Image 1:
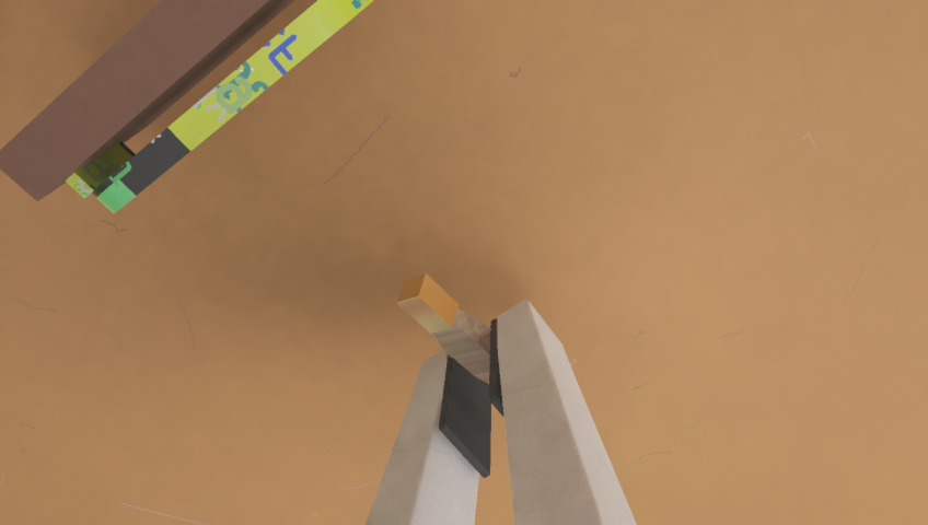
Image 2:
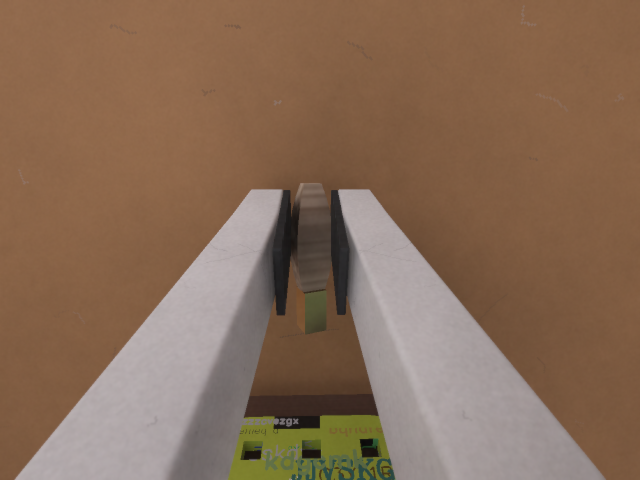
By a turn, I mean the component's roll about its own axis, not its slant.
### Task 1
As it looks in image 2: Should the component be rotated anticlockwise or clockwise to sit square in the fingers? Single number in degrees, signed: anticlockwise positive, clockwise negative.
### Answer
-22.7
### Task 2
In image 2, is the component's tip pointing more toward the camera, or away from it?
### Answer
away
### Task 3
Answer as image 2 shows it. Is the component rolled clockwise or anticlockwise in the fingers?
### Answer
anticlockwise
